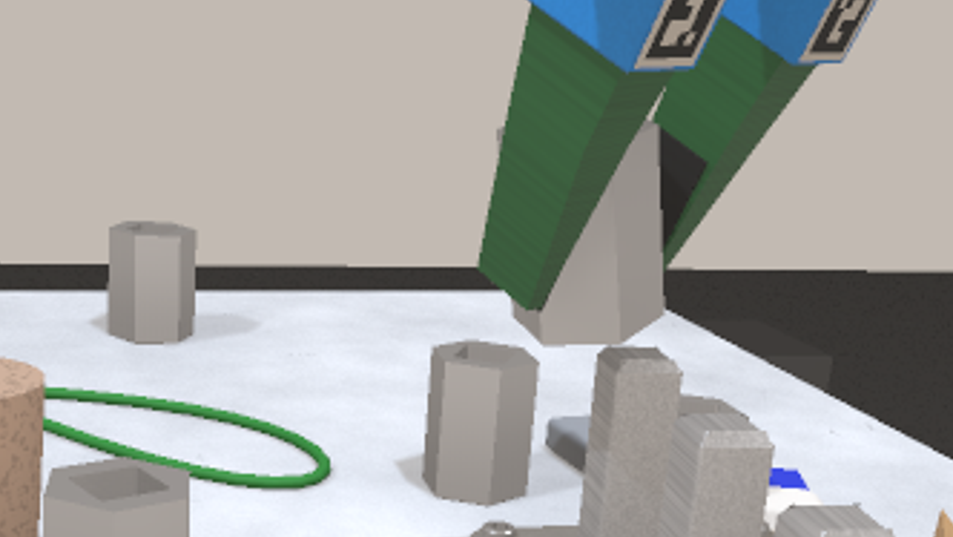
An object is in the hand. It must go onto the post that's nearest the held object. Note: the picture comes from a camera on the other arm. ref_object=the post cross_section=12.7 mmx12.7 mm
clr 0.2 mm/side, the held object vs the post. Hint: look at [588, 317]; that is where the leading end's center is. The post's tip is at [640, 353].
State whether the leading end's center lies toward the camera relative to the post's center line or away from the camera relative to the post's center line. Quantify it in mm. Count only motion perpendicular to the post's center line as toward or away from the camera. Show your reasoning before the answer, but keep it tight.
Leading end at [588, 317], post at [640, 353]
Gap along the axis ≈ 6.1 mm
Pushed straight on, it lands at [584, 350]
Its miss has a component of 3.4 px toward the camera
Scale that way ≈ 1.37 px/mm
Offset = 3.4 / 1.37 = 2.5 mm
So: Toward, 2.5 mm
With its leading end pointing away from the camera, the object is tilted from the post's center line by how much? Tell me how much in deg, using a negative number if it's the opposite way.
12
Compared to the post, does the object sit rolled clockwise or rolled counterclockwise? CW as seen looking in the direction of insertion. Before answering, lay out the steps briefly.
Across its leading end, its midline runs from [527, 331] to [647, 303]
Matched to the post, that would run from [524, 328] to [650, 306]
So it's rolled about 7° counterclockwise
So: Counterclockwise
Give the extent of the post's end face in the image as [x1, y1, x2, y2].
[604, 344, 677, 361]
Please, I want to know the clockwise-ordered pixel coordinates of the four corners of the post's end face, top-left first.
[604, 344], [657, 345], [677, 361], [622, 360]
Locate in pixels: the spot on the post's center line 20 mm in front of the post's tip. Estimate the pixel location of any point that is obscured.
[653, 244]
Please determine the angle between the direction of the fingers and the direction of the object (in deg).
27°
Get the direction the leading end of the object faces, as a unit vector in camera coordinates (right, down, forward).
[0.07, 0.87, 0.48]
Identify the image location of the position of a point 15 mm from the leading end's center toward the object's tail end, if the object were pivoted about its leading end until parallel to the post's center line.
[597, 234]
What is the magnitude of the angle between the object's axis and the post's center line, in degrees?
14°
